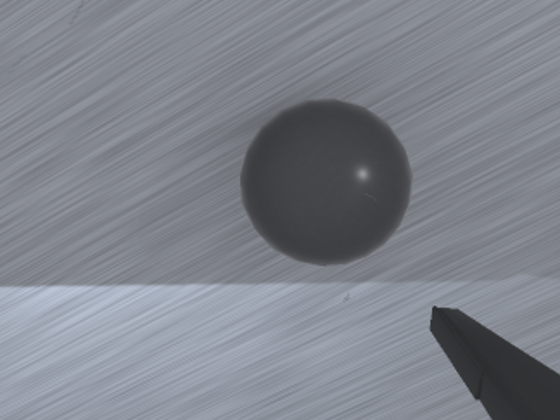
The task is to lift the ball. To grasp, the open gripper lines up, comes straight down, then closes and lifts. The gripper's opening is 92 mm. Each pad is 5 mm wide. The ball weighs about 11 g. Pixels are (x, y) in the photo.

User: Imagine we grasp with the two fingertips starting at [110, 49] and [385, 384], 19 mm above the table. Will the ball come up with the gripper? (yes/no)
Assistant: no
